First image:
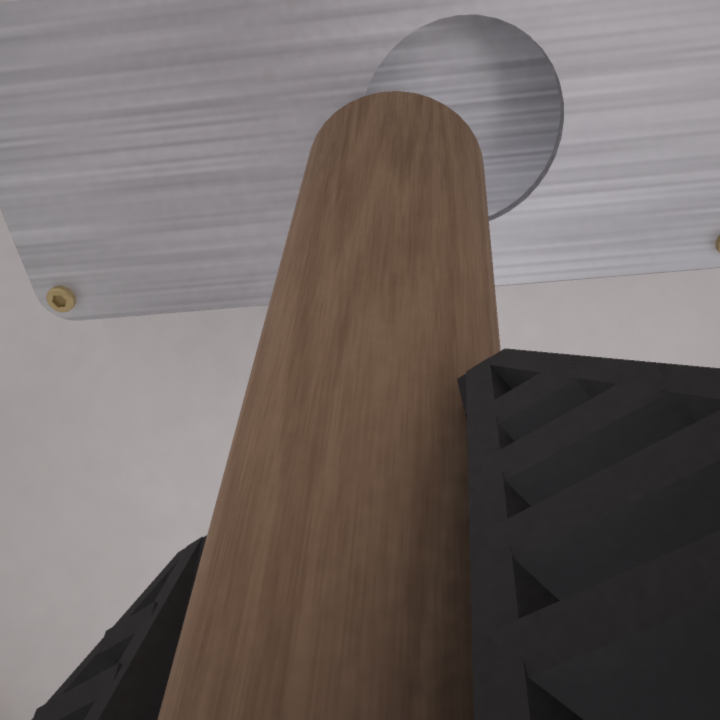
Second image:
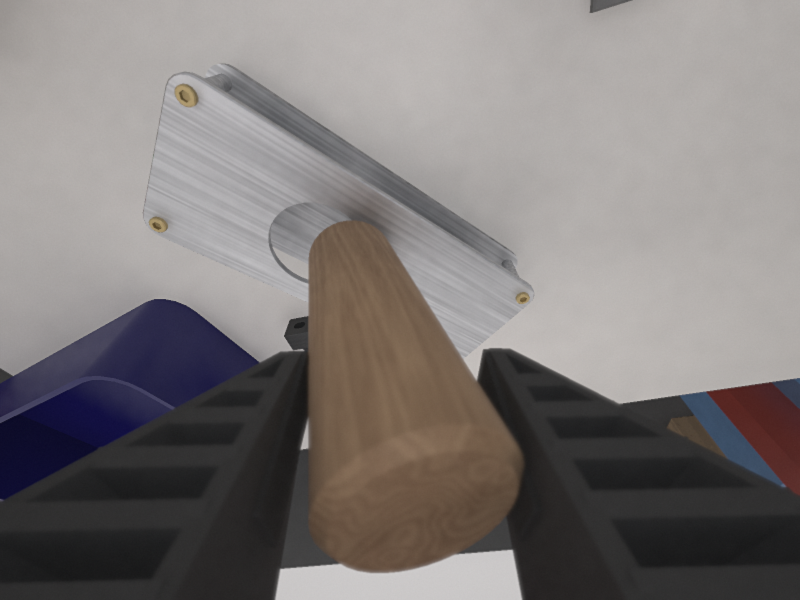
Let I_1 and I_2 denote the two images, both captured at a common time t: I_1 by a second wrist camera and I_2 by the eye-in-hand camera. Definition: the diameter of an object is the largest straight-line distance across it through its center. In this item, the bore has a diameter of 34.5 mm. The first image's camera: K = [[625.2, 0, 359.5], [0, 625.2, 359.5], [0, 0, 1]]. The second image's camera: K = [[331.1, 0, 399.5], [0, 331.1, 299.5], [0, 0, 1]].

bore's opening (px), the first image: [460, 130]
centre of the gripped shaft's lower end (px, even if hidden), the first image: [395, 171]
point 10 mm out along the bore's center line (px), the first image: [467, 143]
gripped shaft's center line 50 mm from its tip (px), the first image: [375, 402]
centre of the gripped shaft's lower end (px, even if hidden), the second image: [351, 259]
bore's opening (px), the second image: [317, 248]
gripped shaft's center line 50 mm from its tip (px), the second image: [375, 340]
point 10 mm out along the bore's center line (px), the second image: [312, 263]
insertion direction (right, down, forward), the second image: [-0.01, -0.64, 0.77]
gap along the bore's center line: 4 mm
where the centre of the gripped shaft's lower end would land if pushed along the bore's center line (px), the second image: [352, 253]
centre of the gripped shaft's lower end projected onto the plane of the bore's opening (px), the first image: [394, 165]

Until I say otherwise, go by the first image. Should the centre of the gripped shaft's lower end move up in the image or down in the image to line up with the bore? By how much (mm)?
up, 6 mm

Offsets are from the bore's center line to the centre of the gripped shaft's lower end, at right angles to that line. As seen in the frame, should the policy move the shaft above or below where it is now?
Above

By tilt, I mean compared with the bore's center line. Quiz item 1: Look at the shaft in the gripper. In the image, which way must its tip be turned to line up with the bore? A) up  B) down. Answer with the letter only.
B

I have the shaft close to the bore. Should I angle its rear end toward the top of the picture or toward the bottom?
Top

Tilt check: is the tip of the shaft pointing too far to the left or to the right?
right

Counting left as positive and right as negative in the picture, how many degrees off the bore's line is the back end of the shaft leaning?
3°
